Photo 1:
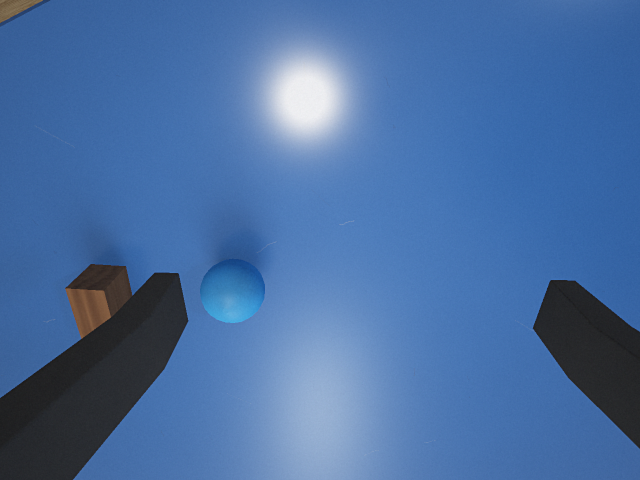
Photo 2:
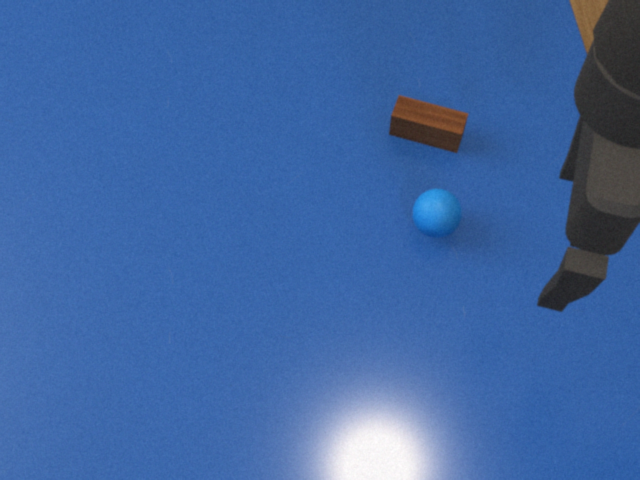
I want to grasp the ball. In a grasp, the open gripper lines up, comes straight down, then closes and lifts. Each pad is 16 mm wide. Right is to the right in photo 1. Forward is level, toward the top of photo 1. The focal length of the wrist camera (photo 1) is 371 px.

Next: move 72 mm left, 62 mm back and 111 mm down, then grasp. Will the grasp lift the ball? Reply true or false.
false
